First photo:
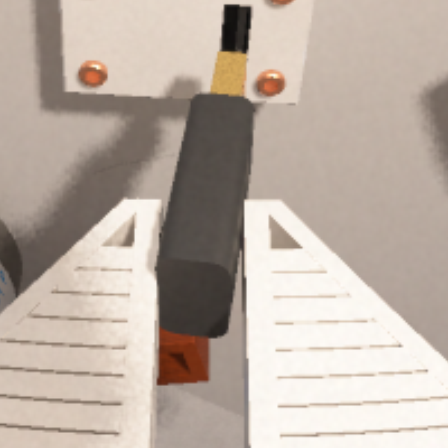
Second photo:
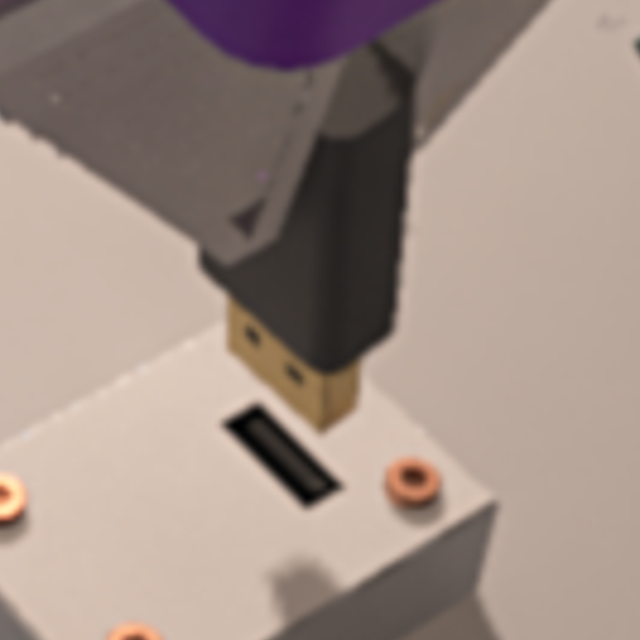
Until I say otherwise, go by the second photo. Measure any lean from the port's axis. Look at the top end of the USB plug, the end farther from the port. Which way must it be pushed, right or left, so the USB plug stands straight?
Right
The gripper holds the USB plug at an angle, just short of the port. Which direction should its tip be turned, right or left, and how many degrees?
Left, 4 degrees
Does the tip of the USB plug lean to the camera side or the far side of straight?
It leans to the far side, by 6°.
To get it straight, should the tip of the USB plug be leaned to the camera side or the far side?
Lean it 6° to the camera side.
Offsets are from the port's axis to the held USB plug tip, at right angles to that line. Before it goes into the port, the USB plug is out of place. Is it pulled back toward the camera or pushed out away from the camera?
Pulled back
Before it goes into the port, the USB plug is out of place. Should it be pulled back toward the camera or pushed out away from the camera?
Pushed out
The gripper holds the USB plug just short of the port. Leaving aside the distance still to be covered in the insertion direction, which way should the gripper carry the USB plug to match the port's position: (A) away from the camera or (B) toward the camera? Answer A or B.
A
